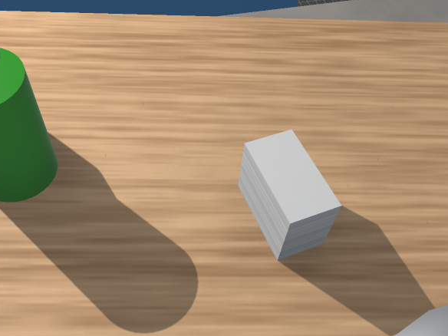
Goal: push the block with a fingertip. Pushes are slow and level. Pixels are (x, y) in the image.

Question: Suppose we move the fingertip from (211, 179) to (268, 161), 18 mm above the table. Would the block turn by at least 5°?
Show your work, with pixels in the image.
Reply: In the image, it goes mostly right.
The center of mass is at (284, 194).
The push's line passes above the center of mass.
Pushing right, above the center of mass, turns it clockwise.
Answer: Yes.
